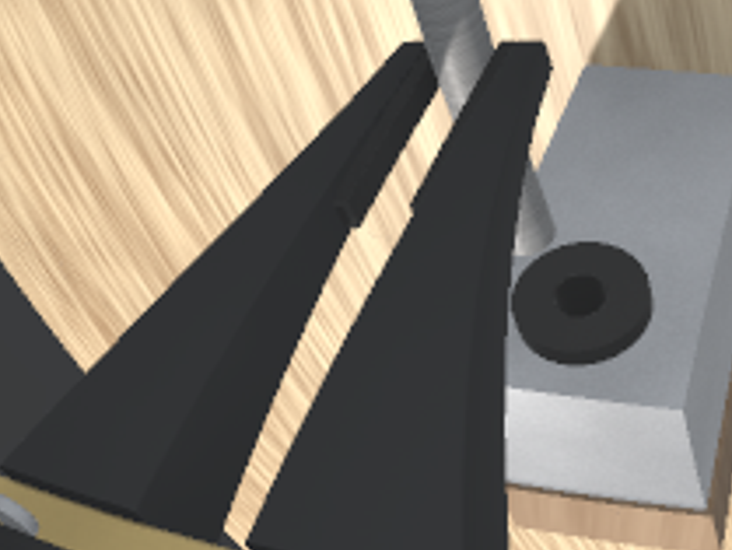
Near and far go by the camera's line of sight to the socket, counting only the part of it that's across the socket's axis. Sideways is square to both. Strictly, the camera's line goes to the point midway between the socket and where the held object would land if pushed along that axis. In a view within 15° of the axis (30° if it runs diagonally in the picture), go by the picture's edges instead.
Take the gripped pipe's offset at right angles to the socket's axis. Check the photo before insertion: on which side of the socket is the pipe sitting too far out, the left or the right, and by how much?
The left, 5 mm
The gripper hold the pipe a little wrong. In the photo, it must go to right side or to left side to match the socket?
Right side
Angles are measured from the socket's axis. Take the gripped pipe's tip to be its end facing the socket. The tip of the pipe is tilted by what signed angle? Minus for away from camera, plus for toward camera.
+3°
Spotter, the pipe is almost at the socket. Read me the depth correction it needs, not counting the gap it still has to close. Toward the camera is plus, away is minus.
-6 mm
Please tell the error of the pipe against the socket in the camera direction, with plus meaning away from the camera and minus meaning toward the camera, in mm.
-6 mm
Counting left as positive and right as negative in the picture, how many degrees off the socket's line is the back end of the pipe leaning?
4°
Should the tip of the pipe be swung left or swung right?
It should be swung left.
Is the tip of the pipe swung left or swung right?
It's swung right.
